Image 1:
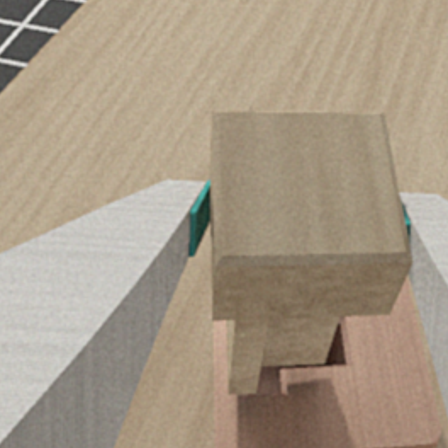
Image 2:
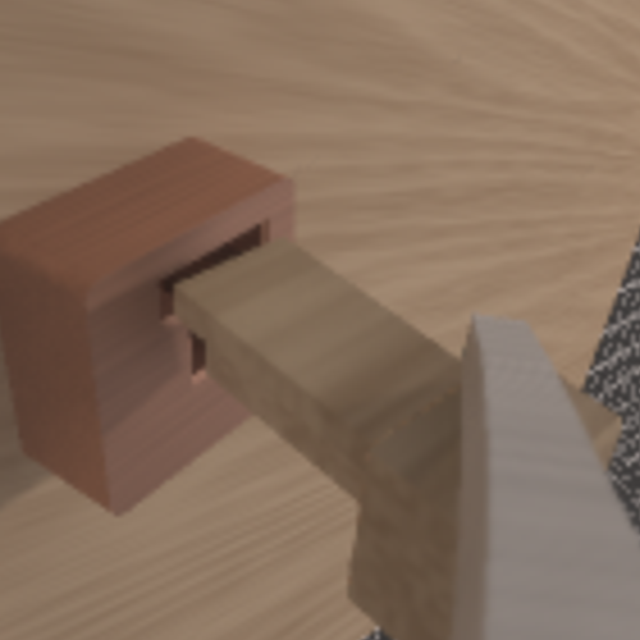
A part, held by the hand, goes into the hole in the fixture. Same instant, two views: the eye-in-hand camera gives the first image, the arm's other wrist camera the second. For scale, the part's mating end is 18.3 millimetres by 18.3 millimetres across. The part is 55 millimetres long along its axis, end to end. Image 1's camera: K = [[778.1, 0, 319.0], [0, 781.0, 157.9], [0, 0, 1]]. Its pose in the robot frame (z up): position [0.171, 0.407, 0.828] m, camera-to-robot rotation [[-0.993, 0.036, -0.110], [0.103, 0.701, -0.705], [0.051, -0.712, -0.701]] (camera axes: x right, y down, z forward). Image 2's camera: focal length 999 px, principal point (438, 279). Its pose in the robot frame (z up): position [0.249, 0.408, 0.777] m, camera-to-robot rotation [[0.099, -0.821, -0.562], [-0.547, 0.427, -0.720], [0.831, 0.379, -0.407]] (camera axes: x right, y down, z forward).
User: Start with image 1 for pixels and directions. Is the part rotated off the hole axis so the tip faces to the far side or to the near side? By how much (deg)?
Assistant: 7.7 degrees to the far side
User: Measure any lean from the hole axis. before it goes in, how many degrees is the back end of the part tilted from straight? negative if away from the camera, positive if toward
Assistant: +7.7°
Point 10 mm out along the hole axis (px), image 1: (296, 315)
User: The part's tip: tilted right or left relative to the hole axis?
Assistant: Left
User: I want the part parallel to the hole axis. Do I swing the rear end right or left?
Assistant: Left
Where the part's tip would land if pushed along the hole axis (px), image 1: (274, 361)
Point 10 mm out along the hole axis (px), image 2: (270, 337)
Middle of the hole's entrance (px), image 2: (218, 310)
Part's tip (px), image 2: (227, 310)
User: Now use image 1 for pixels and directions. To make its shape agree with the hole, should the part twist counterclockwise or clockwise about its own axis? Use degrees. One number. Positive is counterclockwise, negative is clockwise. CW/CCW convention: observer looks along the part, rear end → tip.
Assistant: -0.4
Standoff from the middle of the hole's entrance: 5.2 mm
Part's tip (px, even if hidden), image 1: (274, 346)
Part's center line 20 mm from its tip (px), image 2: (326, 388)
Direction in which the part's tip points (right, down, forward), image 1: [-0.13, 0.61, 0.78]
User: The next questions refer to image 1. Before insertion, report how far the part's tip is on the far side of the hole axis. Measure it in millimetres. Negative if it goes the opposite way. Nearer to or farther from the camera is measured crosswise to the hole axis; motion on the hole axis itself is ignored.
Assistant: -3.9
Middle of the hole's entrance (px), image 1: (295, 344)
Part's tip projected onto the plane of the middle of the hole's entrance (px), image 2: (200, 296)
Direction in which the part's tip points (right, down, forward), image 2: [-0.74, -0.49, 0.47]
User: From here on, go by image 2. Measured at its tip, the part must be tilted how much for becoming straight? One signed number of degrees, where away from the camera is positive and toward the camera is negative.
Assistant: -3.1°
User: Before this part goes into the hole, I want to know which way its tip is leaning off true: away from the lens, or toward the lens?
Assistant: Away from the lens
